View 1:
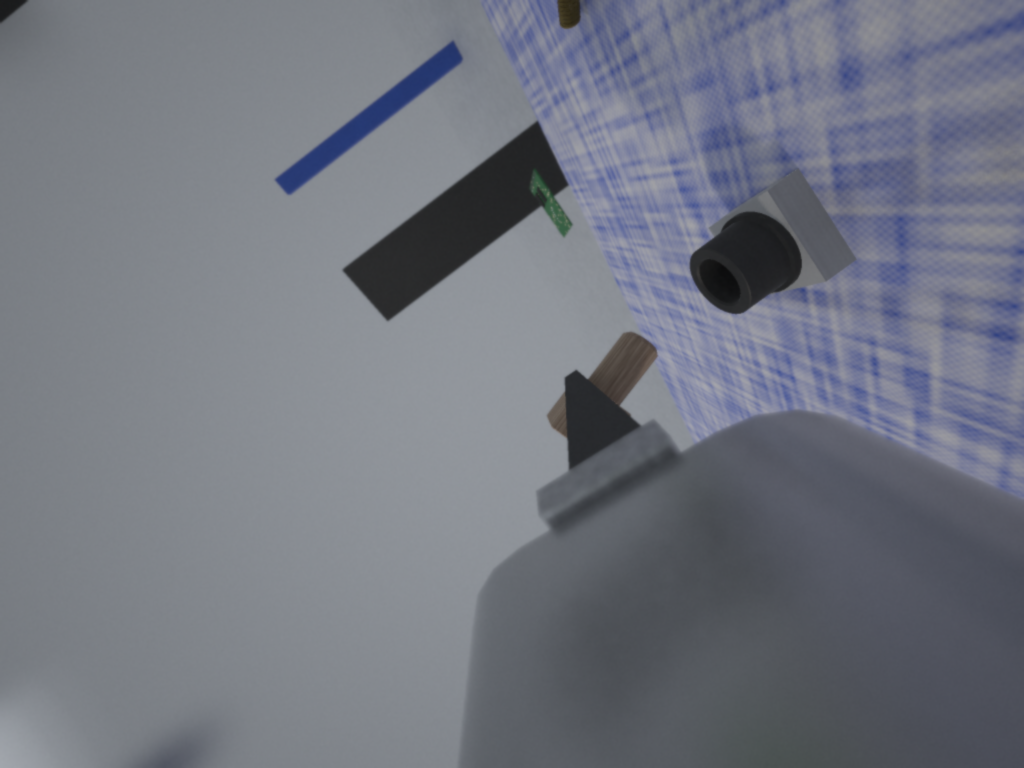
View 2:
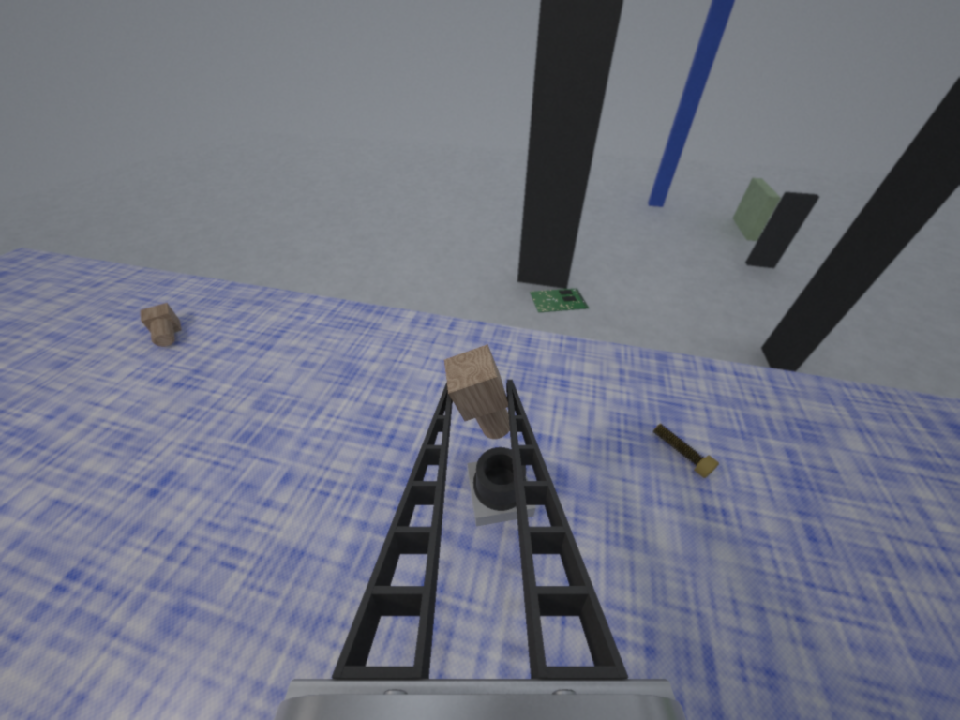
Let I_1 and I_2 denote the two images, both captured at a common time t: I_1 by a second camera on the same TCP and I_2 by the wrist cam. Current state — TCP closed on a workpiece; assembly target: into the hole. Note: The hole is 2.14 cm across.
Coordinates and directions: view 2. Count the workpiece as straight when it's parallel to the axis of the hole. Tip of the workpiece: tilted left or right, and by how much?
Right by 17°
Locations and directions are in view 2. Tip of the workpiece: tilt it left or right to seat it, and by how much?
Left by 17°
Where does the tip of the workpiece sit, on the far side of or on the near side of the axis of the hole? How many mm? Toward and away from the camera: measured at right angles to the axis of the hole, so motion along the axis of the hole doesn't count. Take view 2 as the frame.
far side, 4.6 mm
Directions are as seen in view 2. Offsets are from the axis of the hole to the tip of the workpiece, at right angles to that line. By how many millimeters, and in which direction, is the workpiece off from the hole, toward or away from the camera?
4.6 mm away from the camera
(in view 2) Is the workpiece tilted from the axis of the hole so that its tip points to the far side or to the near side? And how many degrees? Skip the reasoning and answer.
far side, 3°
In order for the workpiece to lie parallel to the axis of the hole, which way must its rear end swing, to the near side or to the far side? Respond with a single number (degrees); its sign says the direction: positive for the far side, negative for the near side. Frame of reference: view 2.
3
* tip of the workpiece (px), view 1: [643, 341]
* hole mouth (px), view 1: [717, 282]
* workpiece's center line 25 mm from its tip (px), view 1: [606, 388]
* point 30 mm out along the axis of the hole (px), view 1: [657, 326]
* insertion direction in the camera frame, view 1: [0.81, -0.59, -0.03]
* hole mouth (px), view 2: [501, 468]
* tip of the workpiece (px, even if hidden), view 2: [497, 427]
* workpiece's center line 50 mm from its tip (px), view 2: [469, 369]
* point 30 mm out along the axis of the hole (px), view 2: [503, 441]
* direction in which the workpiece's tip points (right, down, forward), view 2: [0.30, 0.68, 0.67]
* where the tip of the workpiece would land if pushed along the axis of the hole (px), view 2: [495, 461]
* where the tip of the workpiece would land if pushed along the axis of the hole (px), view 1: [713, 289]
